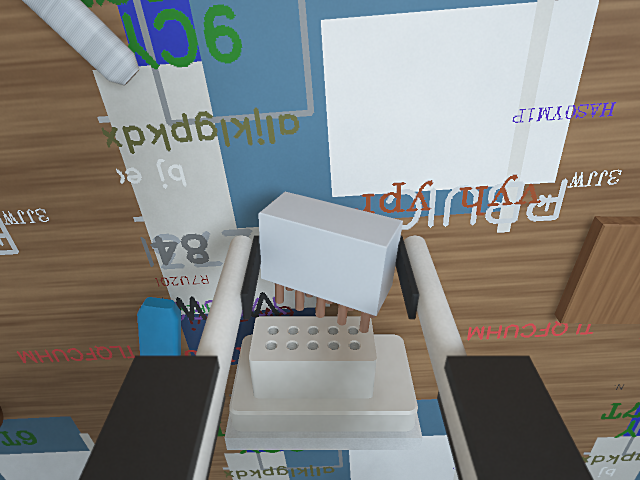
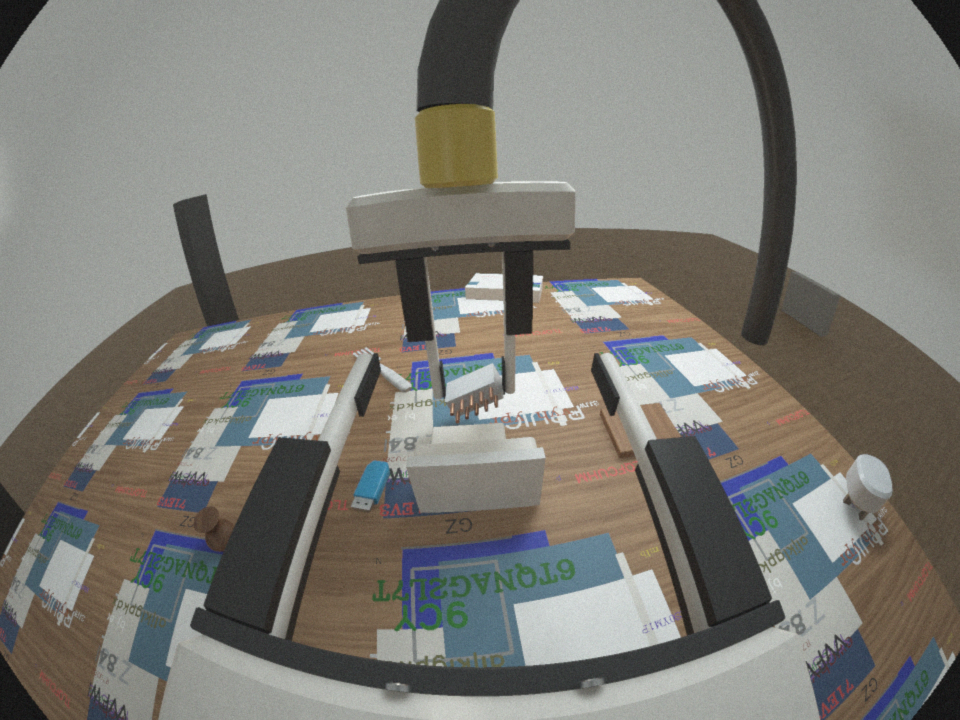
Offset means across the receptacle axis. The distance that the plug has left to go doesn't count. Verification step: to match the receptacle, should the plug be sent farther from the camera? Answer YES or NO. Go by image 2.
YES

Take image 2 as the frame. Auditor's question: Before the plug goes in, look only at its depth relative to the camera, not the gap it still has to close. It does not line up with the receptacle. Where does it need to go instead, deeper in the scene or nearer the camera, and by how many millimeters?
Deeper in the scene, 6.7 mm

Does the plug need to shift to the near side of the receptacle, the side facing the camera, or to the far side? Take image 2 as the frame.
far

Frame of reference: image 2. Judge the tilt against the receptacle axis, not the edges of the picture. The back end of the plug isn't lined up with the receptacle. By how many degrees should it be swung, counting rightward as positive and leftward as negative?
-2°

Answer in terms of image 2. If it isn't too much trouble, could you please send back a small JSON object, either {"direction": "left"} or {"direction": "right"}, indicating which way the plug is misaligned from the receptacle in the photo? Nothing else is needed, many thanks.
{"direction": "right"}

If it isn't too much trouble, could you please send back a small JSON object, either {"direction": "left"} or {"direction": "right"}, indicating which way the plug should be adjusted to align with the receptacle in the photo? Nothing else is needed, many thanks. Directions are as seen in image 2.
{"direction": "left"}
